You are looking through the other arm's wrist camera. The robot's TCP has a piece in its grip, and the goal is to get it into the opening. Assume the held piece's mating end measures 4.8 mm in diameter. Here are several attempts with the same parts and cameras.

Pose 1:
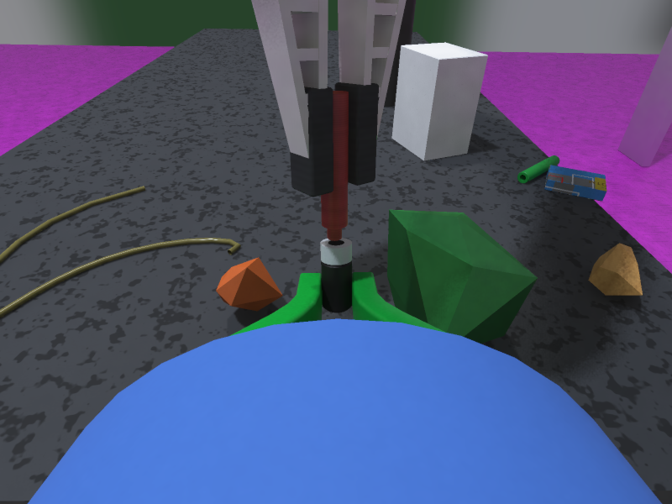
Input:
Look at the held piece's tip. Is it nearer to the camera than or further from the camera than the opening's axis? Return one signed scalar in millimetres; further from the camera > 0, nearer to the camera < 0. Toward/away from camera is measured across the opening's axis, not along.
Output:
-1.6
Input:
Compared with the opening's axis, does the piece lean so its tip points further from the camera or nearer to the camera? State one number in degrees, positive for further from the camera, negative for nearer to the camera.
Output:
6
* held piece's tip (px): (334, 237)

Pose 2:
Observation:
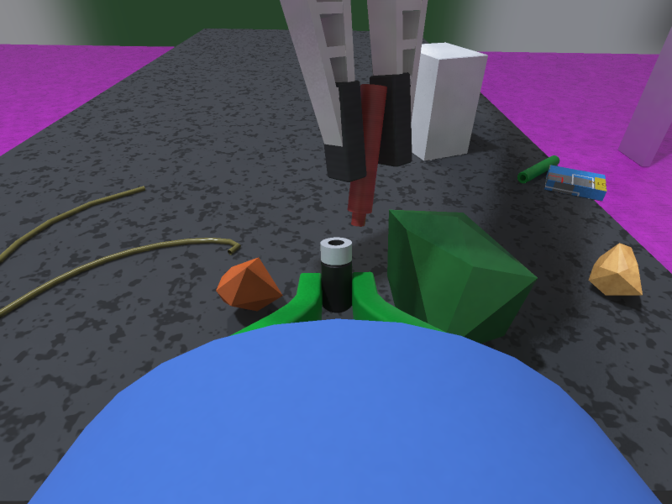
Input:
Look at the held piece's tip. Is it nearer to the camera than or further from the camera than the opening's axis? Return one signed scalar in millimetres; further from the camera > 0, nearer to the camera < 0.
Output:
6.5
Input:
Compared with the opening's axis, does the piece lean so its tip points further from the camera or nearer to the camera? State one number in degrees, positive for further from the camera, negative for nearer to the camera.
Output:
-5
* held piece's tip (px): (358, 224)

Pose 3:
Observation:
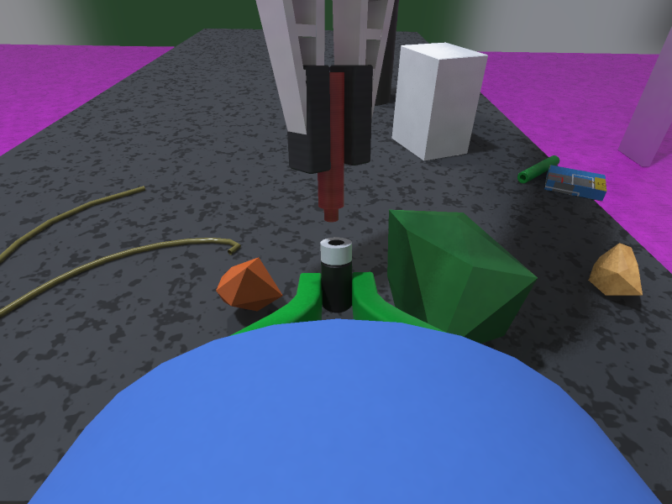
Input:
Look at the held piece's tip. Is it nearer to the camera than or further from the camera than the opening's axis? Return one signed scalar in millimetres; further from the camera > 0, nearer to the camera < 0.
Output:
1.8
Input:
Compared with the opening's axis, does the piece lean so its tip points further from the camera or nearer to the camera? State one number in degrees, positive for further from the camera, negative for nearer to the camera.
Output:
3
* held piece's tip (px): (331, 219)

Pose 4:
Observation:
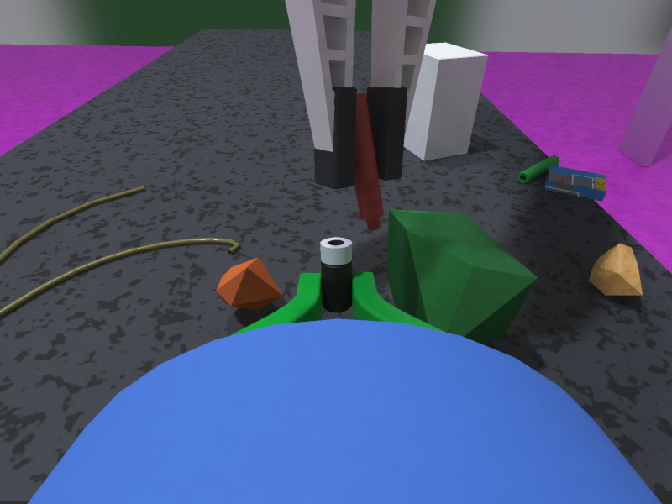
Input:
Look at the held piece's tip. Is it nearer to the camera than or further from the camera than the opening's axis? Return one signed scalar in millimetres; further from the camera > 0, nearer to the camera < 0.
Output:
10.7
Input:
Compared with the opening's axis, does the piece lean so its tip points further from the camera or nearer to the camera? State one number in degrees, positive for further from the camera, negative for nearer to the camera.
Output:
8
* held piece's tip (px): (374, 227)

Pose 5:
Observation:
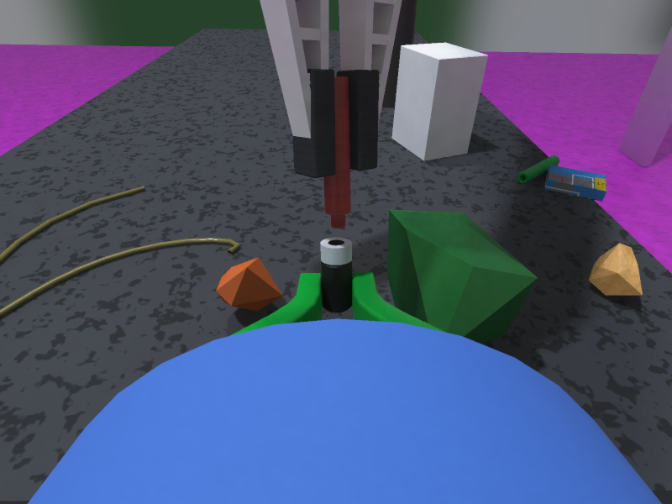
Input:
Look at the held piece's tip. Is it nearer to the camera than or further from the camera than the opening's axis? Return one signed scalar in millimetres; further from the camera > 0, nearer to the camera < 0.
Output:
-1.2
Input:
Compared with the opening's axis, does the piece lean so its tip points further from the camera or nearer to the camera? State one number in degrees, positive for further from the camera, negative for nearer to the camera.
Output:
-1
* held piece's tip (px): (338, 226)

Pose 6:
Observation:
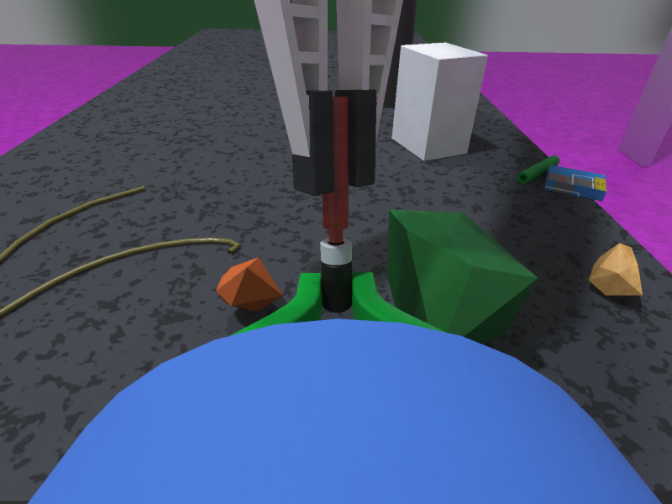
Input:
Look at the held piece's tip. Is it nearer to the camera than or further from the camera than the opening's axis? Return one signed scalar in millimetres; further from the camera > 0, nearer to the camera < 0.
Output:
0.0
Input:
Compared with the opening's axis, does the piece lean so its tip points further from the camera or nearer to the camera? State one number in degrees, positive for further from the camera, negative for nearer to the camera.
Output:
0
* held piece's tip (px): (336, 240)

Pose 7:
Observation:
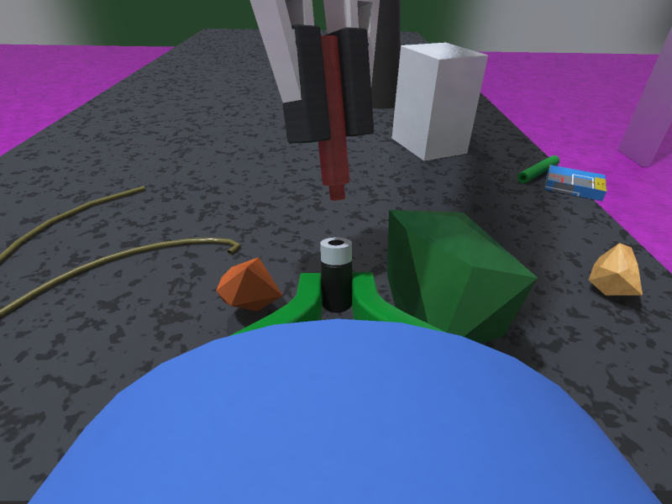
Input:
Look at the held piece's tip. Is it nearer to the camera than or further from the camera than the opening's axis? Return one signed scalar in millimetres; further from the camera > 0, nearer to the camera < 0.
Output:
-4.8
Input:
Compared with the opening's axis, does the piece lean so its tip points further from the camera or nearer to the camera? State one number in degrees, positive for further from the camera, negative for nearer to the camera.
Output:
-3
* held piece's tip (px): (337, 199)
